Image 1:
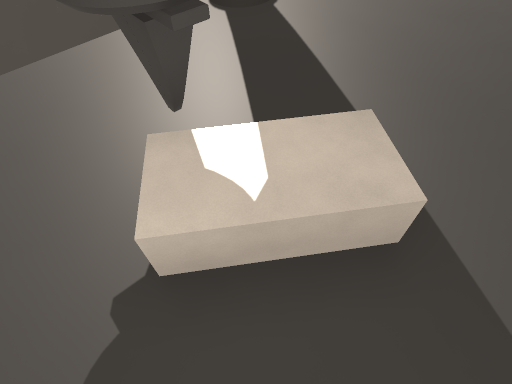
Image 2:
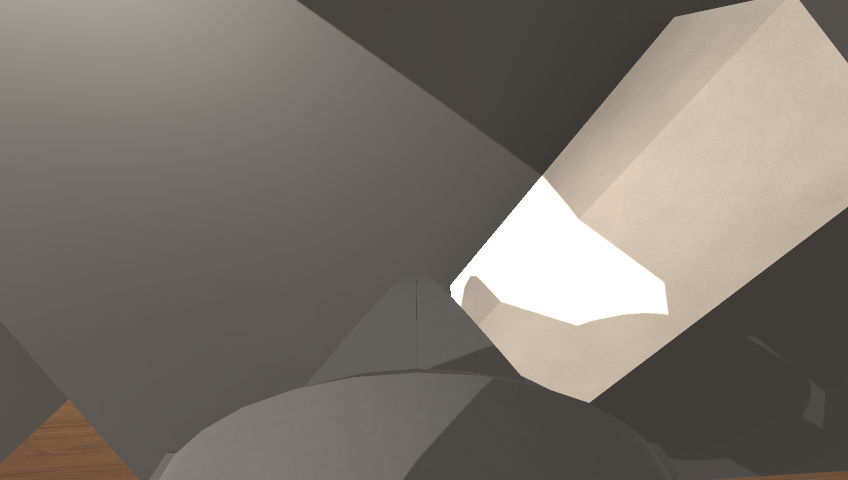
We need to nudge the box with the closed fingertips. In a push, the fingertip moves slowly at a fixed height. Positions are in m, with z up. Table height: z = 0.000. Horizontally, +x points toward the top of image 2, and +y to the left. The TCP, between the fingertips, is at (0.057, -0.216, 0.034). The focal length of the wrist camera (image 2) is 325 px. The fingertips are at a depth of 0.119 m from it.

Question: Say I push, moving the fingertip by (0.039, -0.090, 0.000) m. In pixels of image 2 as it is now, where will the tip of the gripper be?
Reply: (699, 171)

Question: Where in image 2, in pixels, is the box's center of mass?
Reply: (623, 236)

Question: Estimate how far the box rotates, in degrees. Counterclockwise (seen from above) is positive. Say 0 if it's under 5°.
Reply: -19

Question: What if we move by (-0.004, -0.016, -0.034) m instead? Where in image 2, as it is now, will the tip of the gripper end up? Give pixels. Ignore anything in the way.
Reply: (449, 243)

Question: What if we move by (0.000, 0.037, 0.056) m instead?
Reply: (241, 430)

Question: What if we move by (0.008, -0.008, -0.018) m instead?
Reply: (435, 235)

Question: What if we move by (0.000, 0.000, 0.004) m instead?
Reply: (416, 285)

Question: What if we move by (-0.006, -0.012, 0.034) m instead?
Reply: (459, 363)

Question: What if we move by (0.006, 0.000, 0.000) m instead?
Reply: (416, 264)

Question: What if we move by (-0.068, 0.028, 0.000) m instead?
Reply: (356, 403)

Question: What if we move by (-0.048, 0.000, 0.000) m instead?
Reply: (417, 370)
